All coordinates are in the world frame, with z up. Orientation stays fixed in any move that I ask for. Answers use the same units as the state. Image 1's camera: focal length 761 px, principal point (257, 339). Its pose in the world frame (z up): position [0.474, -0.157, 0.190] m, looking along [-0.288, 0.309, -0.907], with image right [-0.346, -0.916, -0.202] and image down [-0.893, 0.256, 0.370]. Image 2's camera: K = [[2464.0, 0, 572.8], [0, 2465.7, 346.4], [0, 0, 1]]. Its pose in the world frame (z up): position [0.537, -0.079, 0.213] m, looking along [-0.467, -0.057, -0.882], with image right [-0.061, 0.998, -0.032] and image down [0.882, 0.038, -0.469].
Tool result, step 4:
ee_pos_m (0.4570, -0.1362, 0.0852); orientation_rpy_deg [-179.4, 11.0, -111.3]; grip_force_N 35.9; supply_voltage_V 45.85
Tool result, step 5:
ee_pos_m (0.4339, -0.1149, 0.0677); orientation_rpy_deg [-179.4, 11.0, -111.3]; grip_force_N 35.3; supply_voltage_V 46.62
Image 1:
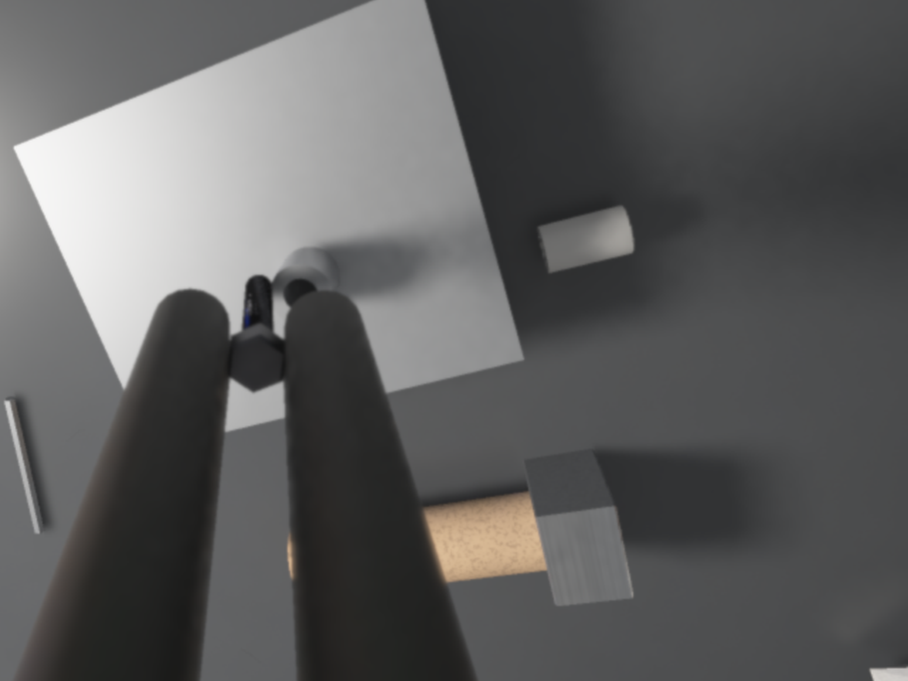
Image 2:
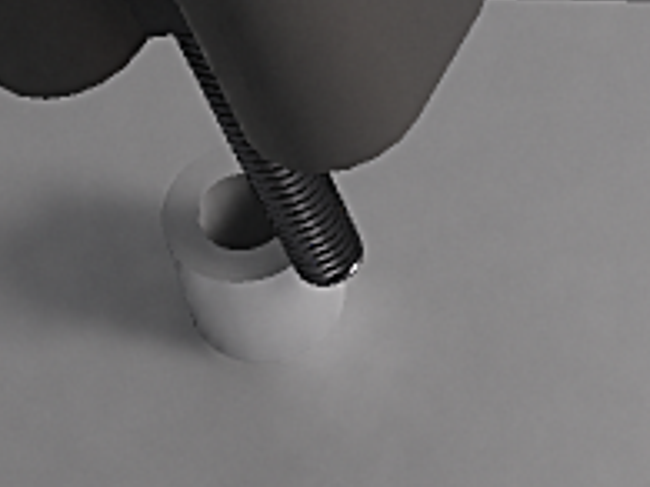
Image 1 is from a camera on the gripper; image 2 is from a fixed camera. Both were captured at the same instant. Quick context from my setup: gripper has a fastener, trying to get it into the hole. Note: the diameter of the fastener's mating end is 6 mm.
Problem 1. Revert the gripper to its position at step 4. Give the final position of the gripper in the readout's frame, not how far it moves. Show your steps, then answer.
Now at (0.4339, -0.1149, 0.0677)
Move by (0.0231, -0.0213, 0.0175)
x: 0.4339 + 0.0231 = 0.4570
y: -0.1149 - 0.0213 = -0.1362
z: 0.0677 + 0.0175 = 0.0852
Answer: (0.4570, -0.1362, 0.0852)
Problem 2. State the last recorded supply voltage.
46.62 V
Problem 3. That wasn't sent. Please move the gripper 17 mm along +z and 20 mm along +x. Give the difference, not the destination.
(0.0200, 0.0000, 0.0170)
